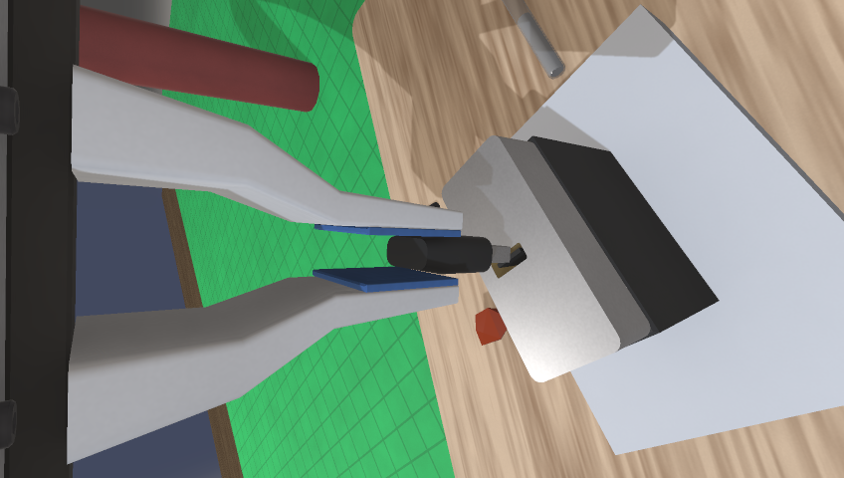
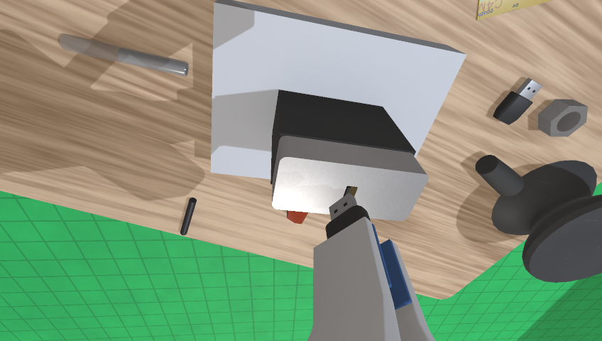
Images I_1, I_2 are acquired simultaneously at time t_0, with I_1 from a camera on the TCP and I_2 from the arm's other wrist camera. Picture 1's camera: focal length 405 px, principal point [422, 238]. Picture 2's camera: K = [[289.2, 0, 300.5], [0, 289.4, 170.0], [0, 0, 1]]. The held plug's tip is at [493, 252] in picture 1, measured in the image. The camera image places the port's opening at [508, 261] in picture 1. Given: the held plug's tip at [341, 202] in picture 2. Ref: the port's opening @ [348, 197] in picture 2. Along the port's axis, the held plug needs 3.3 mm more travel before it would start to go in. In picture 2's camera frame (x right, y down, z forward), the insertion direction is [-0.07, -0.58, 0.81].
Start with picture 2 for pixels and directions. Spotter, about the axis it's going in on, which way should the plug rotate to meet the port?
Counterclockwise
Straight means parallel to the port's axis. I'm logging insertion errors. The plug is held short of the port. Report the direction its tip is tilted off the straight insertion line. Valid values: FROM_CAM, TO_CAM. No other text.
FROM_CAM
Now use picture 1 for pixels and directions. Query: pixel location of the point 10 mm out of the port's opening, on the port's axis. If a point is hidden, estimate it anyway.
[485, 264]
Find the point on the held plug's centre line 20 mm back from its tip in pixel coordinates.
[445, 252]
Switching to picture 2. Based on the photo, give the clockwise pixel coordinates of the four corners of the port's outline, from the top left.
[346, 185], [358, 187], [350, 207], [339, 206]
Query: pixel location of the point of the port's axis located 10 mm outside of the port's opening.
[353, 212]
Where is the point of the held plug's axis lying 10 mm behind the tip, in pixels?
[345, 217]
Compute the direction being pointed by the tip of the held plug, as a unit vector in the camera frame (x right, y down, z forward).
[-0.03, -0.52, 0.85]
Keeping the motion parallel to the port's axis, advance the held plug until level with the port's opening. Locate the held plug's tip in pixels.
[340, 197]
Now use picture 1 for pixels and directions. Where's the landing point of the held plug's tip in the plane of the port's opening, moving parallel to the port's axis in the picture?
[500, 251]
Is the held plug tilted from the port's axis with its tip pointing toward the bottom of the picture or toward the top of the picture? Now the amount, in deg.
3.9 degrees down
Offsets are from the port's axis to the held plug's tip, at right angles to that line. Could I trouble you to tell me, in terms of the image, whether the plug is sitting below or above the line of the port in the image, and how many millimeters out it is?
Above, 3 mm
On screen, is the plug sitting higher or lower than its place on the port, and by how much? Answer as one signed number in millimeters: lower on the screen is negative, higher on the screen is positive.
+3 mm
